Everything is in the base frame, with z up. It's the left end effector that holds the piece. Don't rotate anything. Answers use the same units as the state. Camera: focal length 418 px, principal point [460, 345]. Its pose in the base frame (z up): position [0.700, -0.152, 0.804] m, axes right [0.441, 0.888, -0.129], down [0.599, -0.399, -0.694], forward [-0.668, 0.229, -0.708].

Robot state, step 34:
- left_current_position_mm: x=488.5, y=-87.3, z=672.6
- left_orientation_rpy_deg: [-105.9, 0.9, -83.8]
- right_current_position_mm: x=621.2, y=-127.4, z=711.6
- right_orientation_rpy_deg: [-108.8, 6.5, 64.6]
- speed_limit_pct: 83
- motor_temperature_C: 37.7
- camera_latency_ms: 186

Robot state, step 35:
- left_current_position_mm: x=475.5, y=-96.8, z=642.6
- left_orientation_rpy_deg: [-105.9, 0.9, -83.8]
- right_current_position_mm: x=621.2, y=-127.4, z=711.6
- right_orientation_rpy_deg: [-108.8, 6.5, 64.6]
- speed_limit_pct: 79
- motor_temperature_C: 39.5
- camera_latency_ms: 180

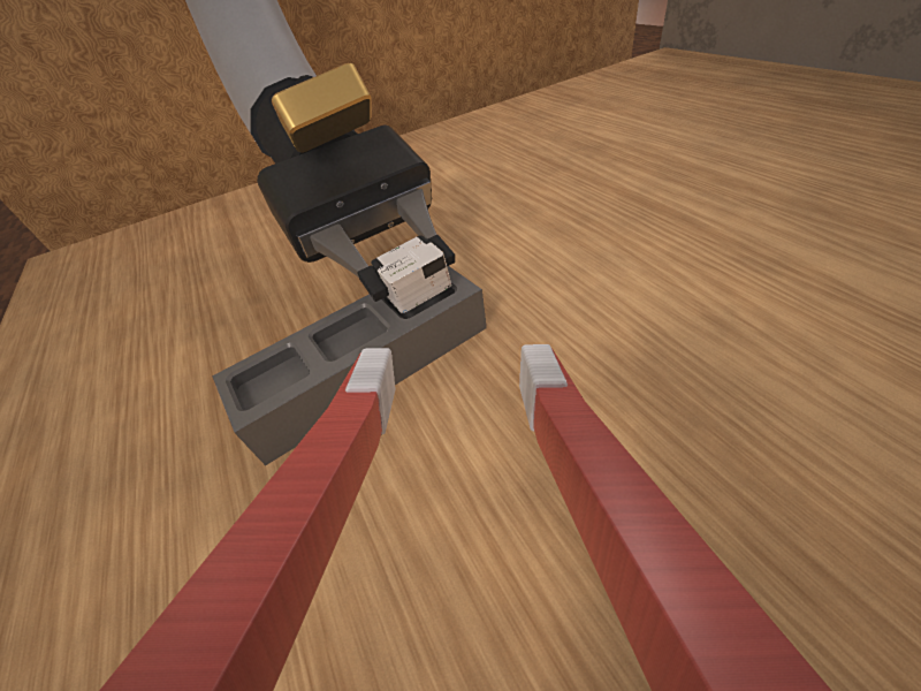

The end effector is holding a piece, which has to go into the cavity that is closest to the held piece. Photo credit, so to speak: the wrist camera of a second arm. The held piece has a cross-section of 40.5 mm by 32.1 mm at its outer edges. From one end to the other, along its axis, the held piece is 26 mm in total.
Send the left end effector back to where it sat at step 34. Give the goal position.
x=488.5, y=-87.3, z=672.6
